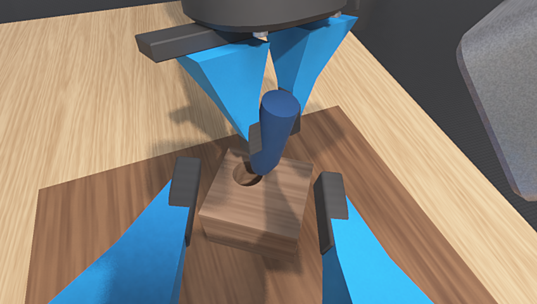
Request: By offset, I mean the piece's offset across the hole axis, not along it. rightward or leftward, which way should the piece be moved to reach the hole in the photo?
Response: leftward

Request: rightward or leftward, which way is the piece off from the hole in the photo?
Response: rightward

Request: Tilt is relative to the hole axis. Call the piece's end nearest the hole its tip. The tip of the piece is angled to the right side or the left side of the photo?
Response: It is angled to the left side.

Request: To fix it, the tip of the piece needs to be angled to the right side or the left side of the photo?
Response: It needs to be angled to the right side.

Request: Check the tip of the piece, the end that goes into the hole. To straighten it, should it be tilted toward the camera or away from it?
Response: Toward the camera

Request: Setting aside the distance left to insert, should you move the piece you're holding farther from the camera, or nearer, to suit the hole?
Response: Farther

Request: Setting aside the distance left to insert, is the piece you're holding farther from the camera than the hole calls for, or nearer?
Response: Nearer
